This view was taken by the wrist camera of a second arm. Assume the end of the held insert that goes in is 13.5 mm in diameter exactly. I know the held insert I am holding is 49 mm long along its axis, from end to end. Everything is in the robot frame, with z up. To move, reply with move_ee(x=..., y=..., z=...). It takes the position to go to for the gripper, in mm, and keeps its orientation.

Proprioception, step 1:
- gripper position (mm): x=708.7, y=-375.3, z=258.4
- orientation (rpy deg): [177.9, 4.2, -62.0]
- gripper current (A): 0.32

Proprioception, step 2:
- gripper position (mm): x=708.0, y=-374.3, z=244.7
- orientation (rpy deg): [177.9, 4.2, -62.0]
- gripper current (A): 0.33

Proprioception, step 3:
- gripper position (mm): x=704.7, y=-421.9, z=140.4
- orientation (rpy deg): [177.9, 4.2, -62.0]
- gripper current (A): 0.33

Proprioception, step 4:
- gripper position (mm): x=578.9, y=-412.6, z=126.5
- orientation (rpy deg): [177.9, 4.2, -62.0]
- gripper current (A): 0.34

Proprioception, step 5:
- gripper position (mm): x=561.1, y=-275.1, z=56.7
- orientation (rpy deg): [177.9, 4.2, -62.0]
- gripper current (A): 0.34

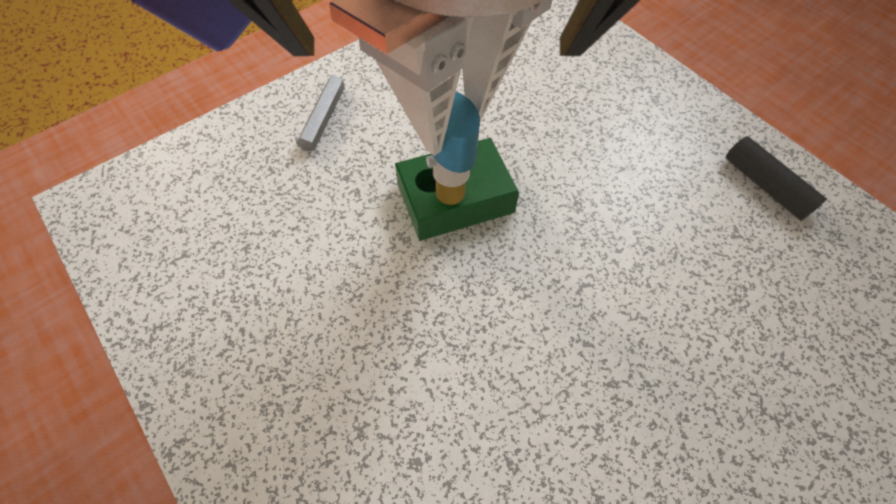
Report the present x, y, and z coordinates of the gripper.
x=561.1, y=-275.1, z=56.7
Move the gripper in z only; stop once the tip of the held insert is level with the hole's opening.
move_ee(x=561.1, y=-275.1, z=55.9)
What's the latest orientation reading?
[177.9, 4.2, -62.0]
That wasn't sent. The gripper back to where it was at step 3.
move_ee(x=704.7, y=-421.9, z=140.4)
